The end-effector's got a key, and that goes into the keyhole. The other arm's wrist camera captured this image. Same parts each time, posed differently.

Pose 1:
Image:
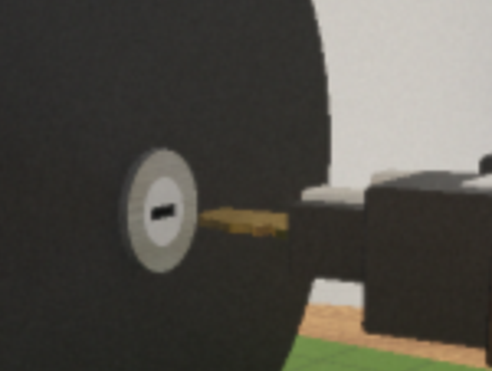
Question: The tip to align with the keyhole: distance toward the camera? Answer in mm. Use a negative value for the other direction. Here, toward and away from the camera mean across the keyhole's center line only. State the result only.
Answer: -1.2
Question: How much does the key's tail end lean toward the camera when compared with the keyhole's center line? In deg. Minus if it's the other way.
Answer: 0.0

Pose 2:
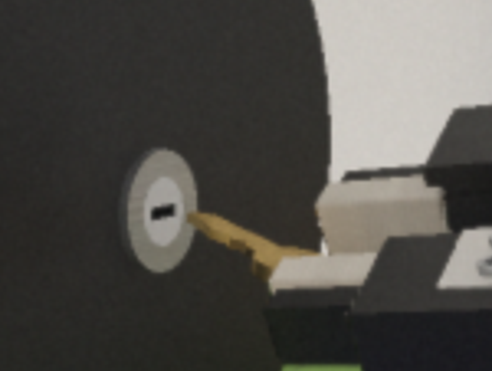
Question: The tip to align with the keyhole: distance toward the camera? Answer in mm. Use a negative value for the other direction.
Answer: -2.7
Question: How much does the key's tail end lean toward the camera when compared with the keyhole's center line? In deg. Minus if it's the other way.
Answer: 10.2

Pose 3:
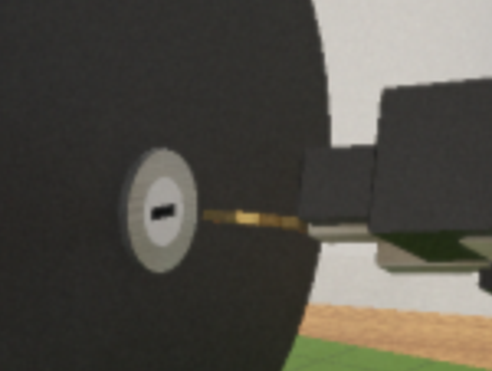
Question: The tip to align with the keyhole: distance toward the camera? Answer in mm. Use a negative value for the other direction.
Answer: 1.7
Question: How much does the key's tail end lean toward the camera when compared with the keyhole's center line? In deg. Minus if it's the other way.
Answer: -3.2

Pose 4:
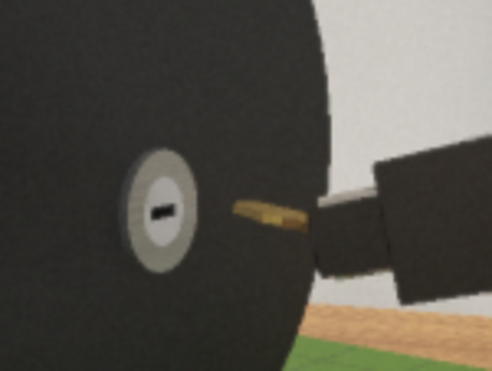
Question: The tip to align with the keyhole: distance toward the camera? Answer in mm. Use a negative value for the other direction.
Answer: 10.4
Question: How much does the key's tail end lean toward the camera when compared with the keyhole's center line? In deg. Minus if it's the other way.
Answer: 6.5

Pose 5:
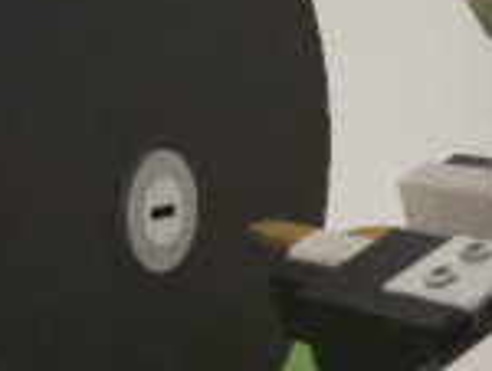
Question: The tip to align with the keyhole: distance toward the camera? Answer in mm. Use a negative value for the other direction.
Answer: -1.8
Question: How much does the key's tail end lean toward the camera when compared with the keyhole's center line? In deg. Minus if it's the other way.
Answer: 18.2

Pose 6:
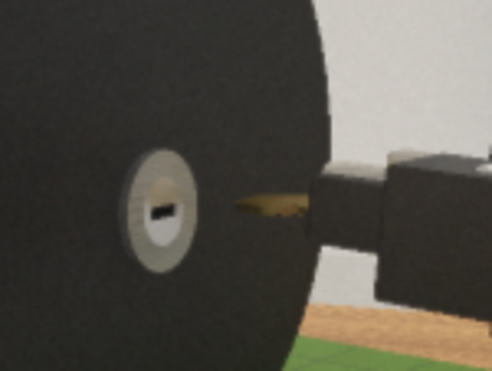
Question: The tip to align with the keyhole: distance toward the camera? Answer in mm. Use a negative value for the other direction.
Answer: 21.8
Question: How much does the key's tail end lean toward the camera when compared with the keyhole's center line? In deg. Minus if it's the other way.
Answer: 9.0

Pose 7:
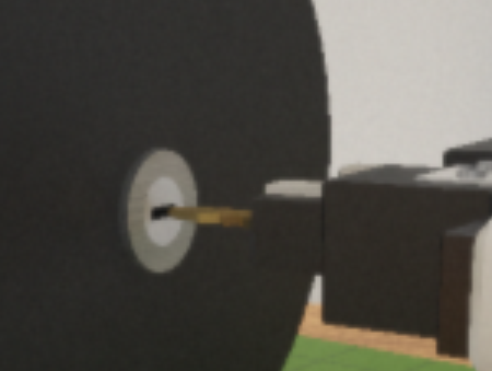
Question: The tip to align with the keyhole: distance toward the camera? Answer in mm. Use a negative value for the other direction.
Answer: 0.0
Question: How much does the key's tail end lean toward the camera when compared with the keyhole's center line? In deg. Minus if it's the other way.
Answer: 0.0

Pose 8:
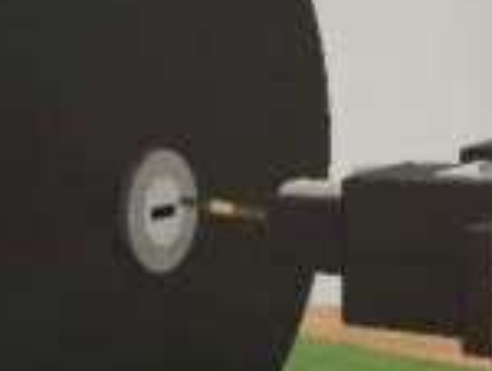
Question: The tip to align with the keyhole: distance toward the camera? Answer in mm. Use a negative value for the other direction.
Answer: -4.4
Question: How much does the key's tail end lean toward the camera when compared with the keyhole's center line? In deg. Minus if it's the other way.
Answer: -1.2
